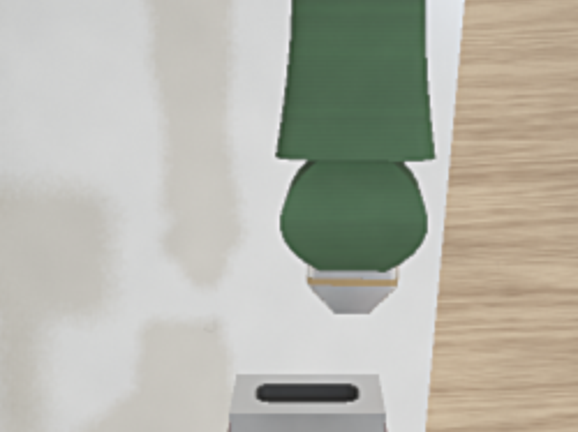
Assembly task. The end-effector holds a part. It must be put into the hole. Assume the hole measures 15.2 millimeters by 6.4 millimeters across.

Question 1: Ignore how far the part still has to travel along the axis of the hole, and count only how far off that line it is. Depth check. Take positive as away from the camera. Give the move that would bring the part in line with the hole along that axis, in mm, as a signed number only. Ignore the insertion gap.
-7.6
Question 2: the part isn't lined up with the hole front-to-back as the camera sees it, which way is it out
back, away from the camera
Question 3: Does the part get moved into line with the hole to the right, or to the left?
left
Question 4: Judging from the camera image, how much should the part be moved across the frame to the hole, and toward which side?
6.7 mm toward the left
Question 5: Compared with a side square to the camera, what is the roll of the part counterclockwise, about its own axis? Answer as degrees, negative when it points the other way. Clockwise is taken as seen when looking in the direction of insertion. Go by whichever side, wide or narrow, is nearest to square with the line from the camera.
0
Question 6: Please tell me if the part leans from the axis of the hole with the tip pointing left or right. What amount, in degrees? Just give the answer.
0 degrees
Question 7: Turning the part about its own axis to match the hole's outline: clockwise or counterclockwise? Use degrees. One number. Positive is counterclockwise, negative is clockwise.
3
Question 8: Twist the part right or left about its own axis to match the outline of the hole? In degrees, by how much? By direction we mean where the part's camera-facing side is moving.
Right, 3 degrees
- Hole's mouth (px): (307, 392)
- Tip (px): (351, 311)
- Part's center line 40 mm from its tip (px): (357, 37)
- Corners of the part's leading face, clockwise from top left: (333, 309), (370, 310), (370, 314), (332, 313)
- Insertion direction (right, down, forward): [0.00, 0.91, 0.42]
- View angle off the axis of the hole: 65 degrees
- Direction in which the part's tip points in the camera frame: [0.00, 0.91, 0.42]
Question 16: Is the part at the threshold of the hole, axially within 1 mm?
No
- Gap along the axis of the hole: 0.0106 m
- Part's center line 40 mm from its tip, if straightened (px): (357, 37)
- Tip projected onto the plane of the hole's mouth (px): (350, 373)
